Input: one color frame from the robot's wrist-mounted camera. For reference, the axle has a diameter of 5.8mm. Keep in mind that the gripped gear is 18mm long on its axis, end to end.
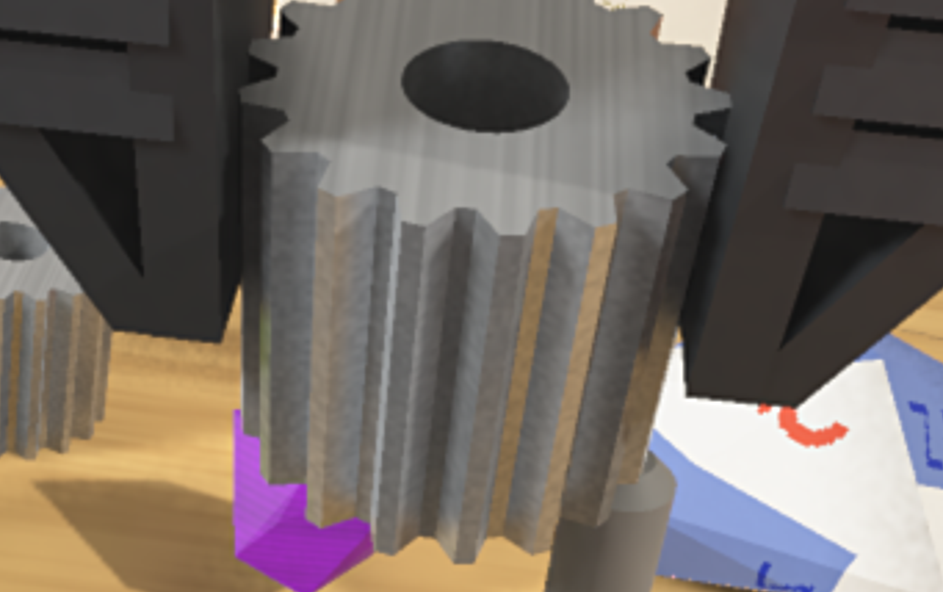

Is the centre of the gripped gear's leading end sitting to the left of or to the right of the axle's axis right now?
Left
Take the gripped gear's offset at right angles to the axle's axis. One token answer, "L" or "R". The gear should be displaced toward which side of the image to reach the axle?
R
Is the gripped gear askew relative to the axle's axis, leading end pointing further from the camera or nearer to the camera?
Further
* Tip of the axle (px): (626, 457)
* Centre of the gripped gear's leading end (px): (445, 415)
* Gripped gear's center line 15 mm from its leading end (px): (476, 156)
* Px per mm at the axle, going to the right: 19.4
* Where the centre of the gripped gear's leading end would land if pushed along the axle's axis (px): (442, 440)
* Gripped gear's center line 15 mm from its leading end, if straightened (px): (480, 133)
